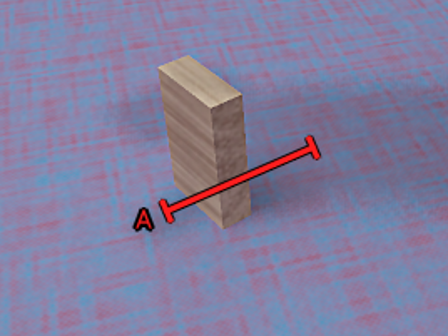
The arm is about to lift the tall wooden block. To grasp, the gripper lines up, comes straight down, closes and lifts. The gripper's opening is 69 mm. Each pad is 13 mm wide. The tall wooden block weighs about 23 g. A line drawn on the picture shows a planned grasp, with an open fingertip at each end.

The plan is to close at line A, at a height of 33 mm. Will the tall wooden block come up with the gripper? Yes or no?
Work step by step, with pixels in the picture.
Open fingertips: [166, 211] and [313, 147]
Way in: clear.
Between the pads: nothing. They close 4 mm to the side of it.
Answer: No
